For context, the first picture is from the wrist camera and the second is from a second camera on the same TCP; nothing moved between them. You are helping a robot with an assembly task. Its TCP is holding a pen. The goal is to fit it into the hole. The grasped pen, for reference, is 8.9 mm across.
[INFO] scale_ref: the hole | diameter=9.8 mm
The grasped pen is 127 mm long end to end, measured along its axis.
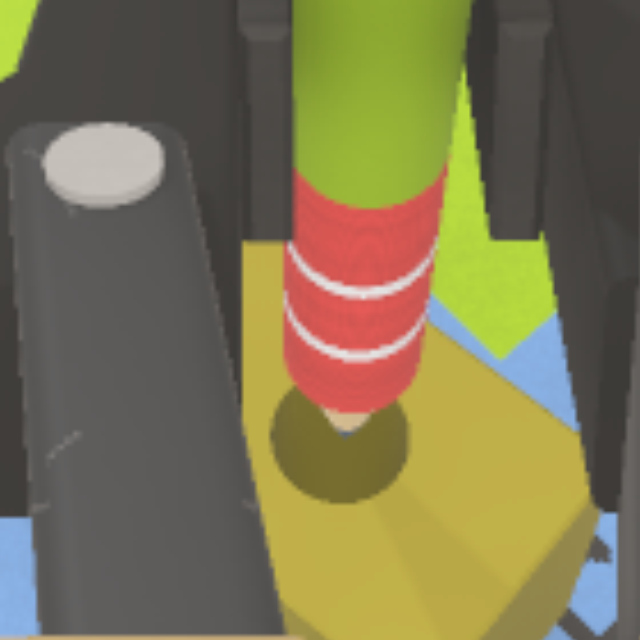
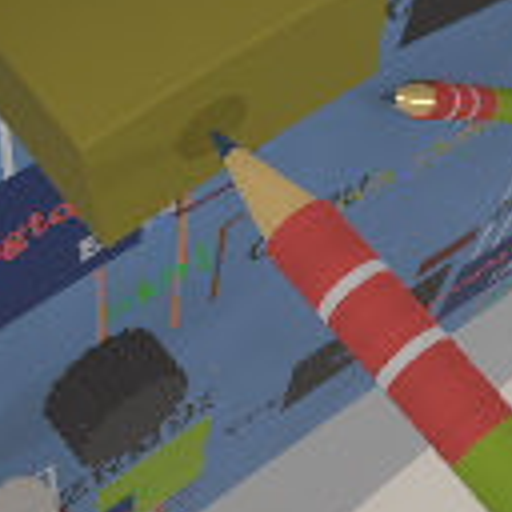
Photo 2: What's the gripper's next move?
It's lined up and straight, so slide it straight in.
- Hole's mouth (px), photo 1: (340, 436)
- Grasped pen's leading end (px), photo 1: (345, 431)
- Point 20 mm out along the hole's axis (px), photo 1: (346, 327)
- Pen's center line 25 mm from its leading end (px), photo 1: (356, 290)
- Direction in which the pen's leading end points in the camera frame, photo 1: [0.04, 0.54, 0.84]
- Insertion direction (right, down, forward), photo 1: [0.05, 0.53, 0.84]
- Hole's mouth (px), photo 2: (212, 128)
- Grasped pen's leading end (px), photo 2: (213, 132)
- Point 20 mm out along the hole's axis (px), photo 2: (322, 252)
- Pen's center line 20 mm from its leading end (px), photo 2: (323, 257)
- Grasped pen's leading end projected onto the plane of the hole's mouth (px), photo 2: (211, 130)
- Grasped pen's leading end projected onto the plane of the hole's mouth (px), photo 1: (345, 433)
